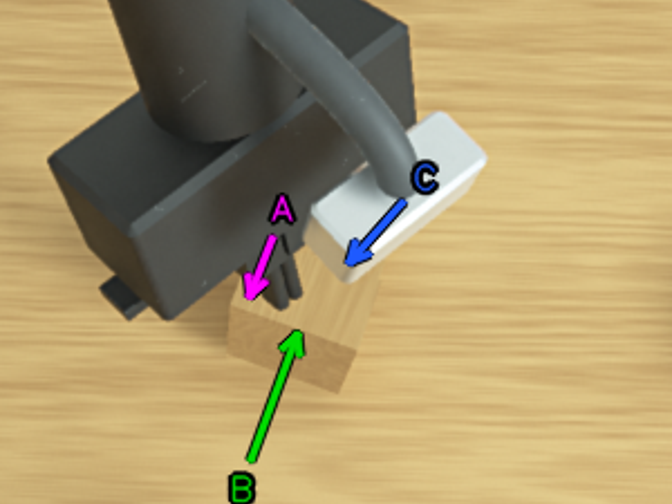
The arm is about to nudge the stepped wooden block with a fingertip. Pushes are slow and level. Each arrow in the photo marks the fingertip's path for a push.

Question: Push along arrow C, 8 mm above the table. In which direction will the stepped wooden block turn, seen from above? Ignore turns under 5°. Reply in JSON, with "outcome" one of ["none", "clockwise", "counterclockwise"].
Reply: {"outcome": "none"}
